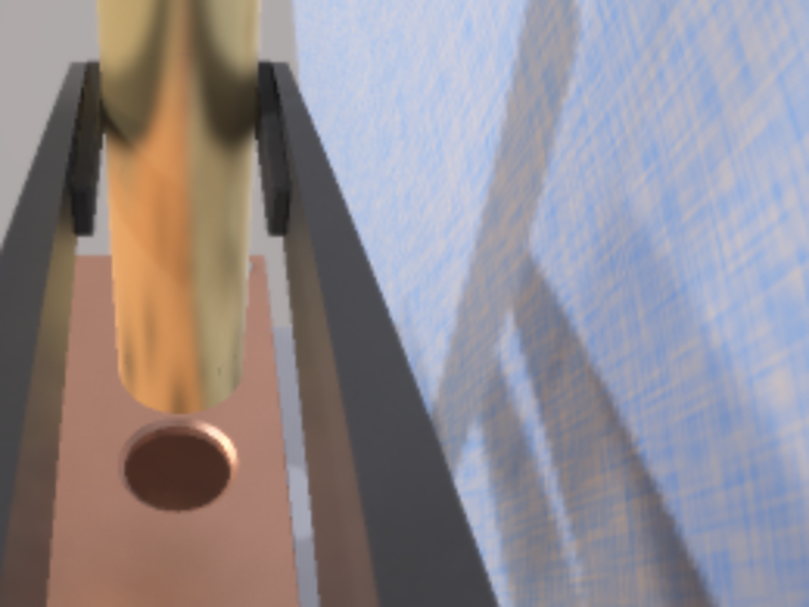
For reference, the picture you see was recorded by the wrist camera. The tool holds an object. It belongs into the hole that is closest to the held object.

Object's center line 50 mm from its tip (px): (179, 128)
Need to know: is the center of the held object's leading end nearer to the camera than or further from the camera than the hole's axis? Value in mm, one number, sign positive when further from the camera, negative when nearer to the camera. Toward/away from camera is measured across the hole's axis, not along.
-6.1
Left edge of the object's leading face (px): (118, 365)
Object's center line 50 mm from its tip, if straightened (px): (182, 129)
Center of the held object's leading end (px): (180, 365)
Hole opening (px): (177, 463)
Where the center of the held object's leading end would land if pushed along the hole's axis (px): (180, 488)
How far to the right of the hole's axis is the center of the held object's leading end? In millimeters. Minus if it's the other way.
0.5
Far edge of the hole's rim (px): (178, 422)
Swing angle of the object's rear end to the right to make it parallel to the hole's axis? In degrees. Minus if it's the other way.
0
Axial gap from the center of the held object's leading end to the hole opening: 37.7 mm
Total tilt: 0 degrees
